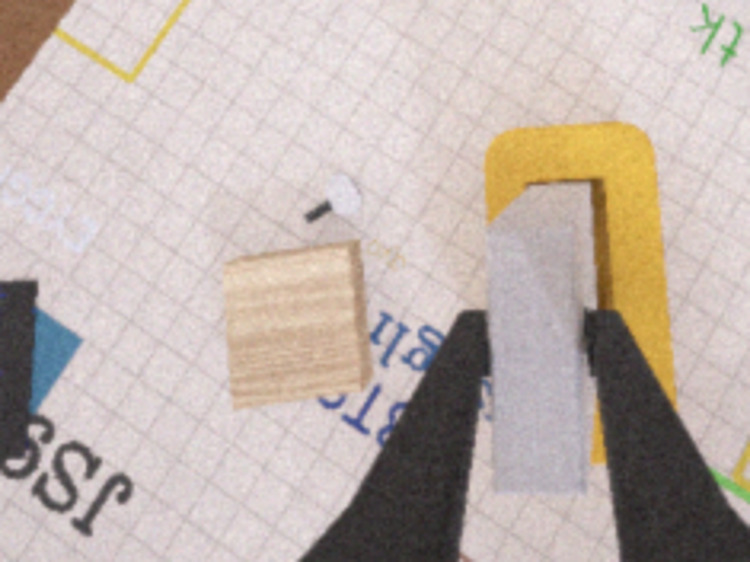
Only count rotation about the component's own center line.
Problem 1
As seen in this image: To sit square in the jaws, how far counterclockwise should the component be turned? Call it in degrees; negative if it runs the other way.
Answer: -2.6
